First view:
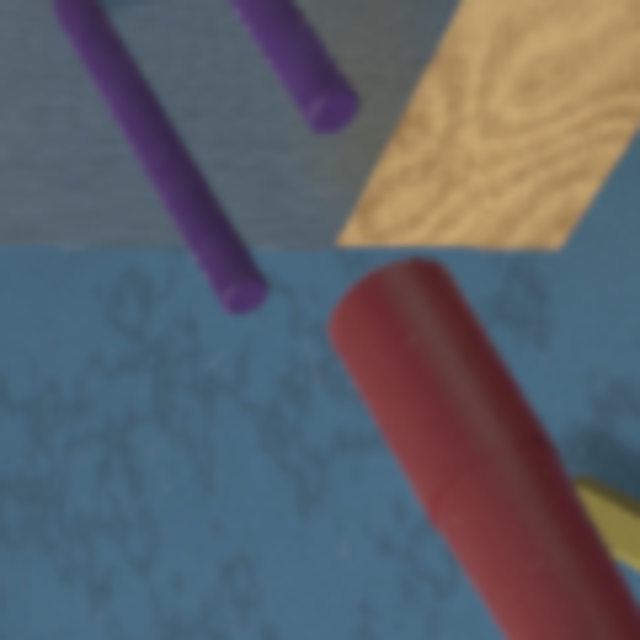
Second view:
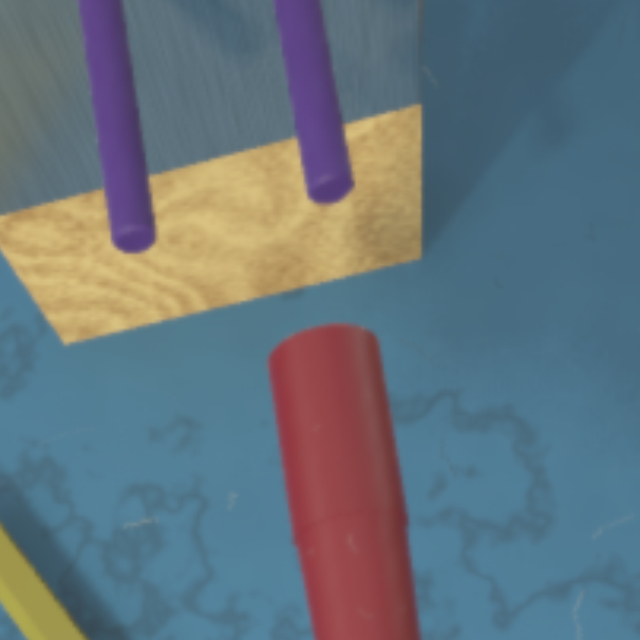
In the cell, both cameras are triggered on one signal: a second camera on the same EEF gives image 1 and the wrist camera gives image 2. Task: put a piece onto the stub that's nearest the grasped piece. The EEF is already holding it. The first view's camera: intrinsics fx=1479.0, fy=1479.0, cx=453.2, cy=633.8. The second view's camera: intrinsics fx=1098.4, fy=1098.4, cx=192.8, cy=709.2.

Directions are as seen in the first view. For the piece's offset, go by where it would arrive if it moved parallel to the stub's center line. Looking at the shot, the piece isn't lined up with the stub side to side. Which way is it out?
Left
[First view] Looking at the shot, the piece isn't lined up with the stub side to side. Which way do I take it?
Right
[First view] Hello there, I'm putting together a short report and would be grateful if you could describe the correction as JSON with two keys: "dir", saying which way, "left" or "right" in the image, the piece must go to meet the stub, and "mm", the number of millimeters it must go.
{"dir": "right", "mm": 6}
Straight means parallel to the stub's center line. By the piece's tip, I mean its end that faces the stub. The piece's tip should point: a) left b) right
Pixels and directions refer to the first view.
a
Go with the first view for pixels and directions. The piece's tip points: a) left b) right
b
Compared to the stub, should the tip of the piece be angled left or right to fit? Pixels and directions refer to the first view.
Left.
